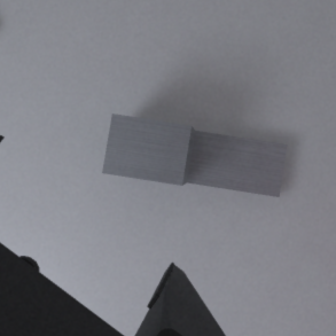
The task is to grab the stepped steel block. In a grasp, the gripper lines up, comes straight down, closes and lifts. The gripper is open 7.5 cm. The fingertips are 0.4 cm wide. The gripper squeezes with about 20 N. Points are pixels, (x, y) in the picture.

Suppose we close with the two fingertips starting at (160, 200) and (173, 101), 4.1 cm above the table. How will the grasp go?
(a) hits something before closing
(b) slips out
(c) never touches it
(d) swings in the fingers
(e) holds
e
